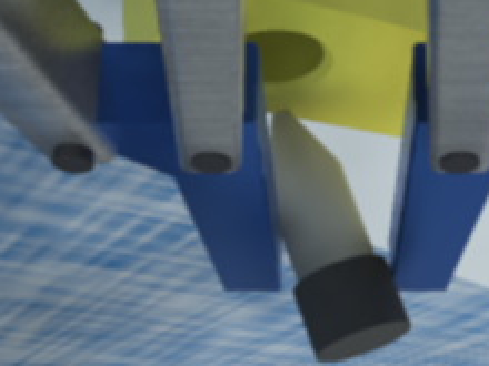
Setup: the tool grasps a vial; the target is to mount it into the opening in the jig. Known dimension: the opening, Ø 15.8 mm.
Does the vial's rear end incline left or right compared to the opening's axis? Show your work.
Tip at (280, 115)
30 mm back along its center line: (342, 283)
If it were straight, that would be at (293, 292)
The difference has a component of 49.6 px right
At about 6.56 px/mm, that's 49.6 / 6.56 = 7.6 mm
Its rear end leans asin(7.6 / 30) = 15° that way, so its tip points left
Answer: Right
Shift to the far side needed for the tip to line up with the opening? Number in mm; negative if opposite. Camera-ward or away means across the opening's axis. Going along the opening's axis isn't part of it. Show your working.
Tip at (280, 115), opening at (272, 63)
Gap along the axis ≈ 2.5 mm
Pushed straight in, it lands at (279, 101)
Its miss has a component of 37.7 px to the far side
Scale that way ≈ 3.27 px/mm
Offset = 37.7 / 3.27 = 11.5 mm
Answer: -11.5
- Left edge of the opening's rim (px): (220, 67)
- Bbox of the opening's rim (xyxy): [220, 34, 324, 90]
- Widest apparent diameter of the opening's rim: 105 px
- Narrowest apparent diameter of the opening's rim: 55 px
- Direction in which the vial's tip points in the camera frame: [-0.33, -0.91, 0.25]
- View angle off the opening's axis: 59°
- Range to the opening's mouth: 16.4 cm
